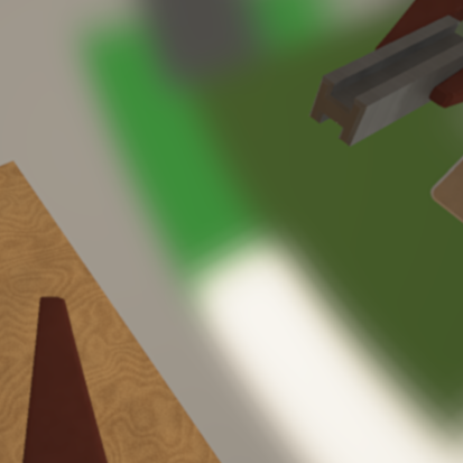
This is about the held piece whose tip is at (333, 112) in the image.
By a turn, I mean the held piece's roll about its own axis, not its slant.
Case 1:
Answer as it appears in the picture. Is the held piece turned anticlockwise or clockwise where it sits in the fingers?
anticlockwise
